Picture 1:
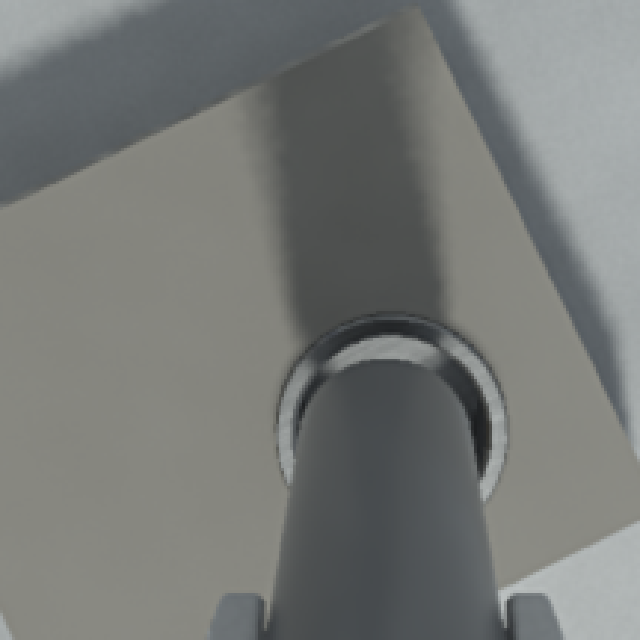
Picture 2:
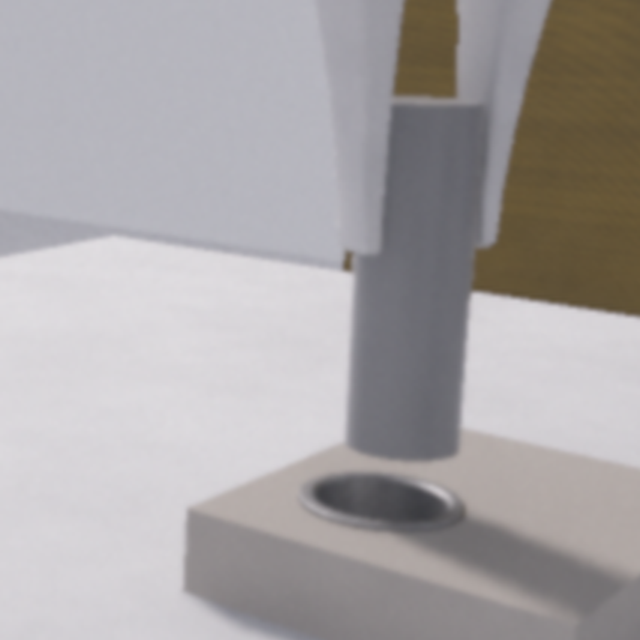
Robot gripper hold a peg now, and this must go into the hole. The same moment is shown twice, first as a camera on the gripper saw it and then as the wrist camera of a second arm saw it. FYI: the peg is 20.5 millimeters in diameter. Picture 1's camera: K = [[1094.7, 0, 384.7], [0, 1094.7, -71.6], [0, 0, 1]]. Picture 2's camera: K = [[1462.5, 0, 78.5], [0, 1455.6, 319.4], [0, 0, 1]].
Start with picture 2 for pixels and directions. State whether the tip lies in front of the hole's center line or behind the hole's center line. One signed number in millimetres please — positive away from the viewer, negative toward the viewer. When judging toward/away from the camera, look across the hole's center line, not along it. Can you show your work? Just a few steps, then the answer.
Picture 2: tip at [401, 444], hole at [381, 496]
Picture 1: tip at [385, 444], hole at [391, 434]
Let g be the gap along the axis, d the offset away from picture 2's camera, and s the offset to the right in picture 2
s ≈ 2.8 mm
In picture 2 it looks 9.6 mm out along the axis: 0.94 g + 0.33 d = 9.6
In picture 1 it looks -0.8 mm across the axis (right is positive): -0.61 d - 0.79 s = -0.8
Solving: g = 11.0 mm, d = -2.3 mm
Answer: -2.3
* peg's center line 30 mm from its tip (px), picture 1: [385, 600]
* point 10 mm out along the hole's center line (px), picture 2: [385, 444]
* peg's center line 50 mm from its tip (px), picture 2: [419, 167]
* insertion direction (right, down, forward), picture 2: [-0.03, 0.97, 0.22]
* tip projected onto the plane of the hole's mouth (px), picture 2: [396, 502]
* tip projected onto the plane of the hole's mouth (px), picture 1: [385, 405]
